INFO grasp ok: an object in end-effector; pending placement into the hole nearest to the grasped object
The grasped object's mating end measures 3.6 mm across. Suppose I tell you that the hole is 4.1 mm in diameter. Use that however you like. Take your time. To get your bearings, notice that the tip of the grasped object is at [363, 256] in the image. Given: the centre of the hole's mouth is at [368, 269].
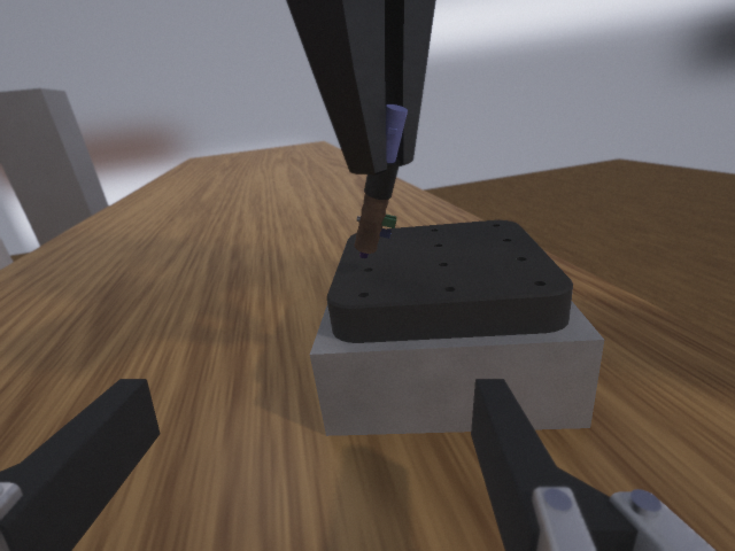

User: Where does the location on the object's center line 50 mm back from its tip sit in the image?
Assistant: [389, 141]
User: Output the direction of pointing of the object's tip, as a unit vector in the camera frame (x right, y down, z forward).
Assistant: [-0.20, 0.78, 0.59]
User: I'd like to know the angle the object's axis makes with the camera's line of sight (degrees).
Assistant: 56.6°
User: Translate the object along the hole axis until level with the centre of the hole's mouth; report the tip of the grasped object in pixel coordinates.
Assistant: [365, 271]
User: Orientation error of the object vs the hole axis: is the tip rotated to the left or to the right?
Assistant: left
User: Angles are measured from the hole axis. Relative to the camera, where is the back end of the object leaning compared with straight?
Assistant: Toward the camera
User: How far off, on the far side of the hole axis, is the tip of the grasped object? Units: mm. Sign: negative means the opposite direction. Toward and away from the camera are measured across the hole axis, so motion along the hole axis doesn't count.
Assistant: -1
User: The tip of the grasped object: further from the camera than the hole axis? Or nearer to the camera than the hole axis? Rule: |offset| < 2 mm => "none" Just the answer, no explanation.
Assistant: none
